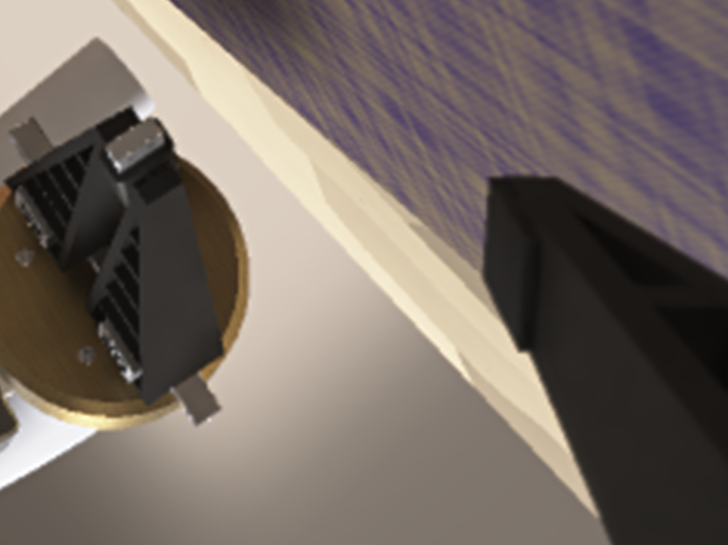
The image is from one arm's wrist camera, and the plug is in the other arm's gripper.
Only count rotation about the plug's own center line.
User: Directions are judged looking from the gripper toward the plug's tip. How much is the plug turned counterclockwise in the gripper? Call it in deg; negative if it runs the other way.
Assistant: 0

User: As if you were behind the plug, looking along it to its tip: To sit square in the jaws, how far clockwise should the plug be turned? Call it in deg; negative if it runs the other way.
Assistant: 0

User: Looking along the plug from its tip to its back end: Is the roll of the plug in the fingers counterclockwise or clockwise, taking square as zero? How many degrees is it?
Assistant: 0°
